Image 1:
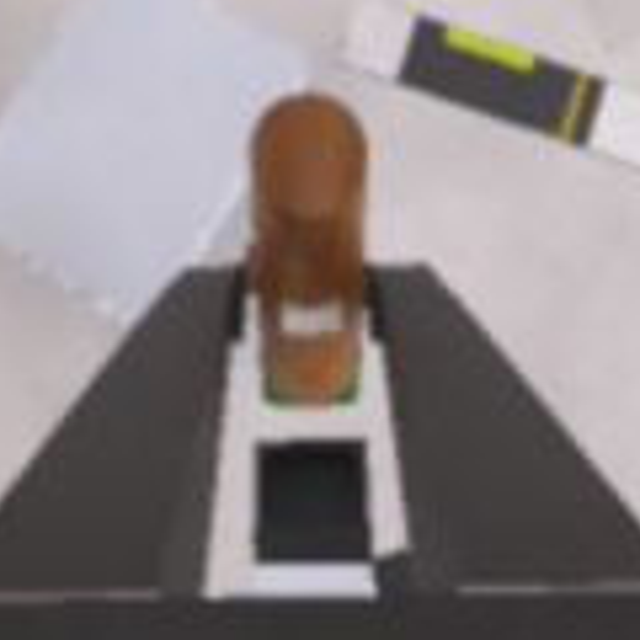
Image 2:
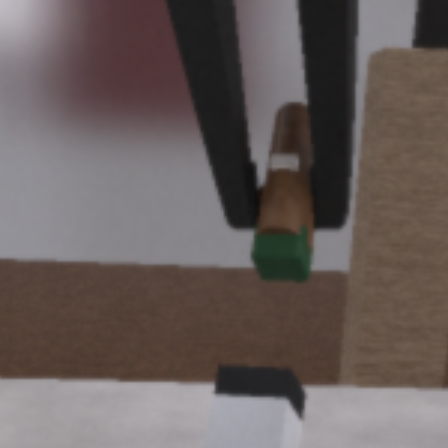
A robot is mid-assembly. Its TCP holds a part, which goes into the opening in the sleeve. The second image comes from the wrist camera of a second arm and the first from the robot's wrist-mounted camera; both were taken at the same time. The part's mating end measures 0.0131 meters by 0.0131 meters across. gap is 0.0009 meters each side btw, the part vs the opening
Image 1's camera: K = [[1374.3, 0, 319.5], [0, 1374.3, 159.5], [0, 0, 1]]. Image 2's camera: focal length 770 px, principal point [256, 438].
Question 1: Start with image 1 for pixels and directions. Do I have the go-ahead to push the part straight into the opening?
Yes. It's lined up and straight, so push it straight in.
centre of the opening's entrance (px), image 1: [311, 487]
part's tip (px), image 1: [310, 368]
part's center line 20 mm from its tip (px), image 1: [309, 270]
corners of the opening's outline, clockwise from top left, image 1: [262, 446], [359, 444], [363, 531], [260, 532]
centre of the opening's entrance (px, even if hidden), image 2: [263, 379]
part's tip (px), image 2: [280, 269]
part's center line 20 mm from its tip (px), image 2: [290, 198]
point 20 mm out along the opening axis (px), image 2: [275, 302]
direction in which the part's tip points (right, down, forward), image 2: [-0.14, 0.96, -0.25]
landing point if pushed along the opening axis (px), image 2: [263, 379]
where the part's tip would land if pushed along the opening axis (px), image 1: [311, 487]
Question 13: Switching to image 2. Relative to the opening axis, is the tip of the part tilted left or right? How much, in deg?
0.0°
